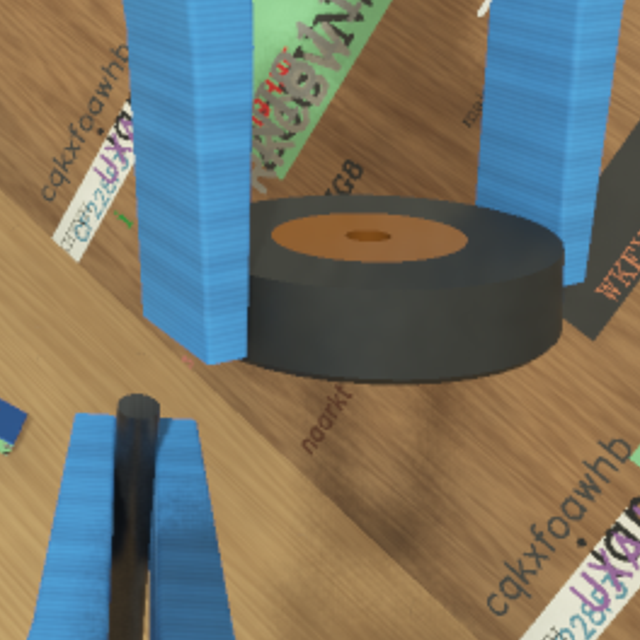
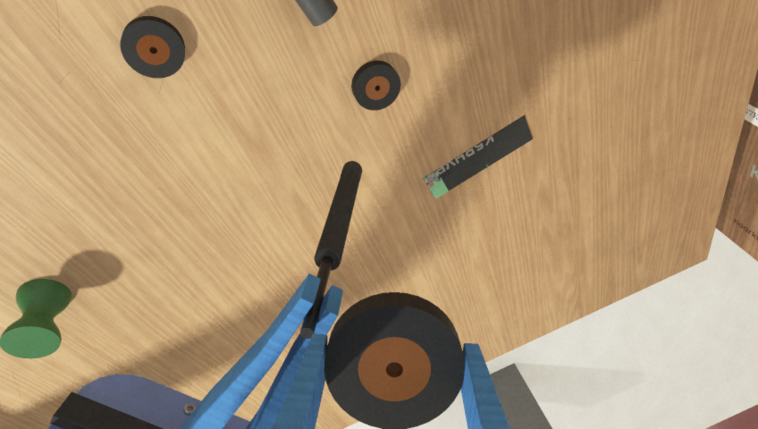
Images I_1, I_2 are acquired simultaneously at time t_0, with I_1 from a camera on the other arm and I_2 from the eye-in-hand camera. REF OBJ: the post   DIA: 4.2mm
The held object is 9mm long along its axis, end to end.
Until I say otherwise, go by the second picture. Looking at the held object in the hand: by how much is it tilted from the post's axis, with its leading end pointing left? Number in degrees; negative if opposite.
1
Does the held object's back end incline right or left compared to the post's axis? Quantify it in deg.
Right, 1 degree
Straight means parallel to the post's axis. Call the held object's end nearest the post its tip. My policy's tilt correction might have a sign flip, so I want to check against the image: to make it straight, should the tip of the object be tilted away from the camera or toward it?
The tip should be tilted toward the camera.
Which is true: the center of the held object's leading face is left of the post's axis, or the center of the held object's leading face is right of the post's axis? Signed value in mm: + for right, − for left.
26
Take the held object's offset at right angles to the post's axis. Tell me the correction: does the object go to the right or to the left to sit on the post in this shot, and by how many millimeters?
To the left, 26 millimeters
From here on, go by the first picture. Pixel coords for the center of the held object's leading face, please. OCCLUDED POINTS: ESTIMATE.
(367, 320)
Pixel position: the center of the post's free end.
(138, 406)
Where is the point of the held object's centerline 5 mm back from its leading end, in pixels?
(367, 274)
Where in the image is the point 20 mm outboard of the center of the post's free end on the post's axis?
(151, 221)
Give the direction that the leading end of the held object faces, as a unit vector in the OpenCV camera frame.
[0.02, 0.99, 0.15]
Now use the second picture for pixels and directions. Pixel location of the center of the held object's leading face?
(393, 351)
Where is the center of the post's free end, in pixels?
(307, 333)
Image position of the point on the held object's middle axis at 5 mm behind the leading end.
(394, 361)
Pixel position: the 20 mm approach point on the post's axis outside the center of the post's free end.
(292, 386)
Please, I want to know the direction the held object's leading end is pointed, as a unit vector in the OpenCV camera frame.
[0.01, -0.26, 0.97]
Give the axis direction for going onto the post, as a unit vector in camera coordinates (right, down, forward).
[0.06, -0.47, 0.88]
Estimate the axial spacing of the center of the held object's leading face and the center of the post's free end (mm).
4 mm
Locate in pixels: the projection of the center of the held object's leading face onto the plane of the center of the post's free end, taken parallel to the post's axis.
(394, 341)
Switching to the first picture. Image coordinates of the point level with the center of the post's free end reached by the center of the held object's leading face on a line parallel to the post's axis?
(362, 356)
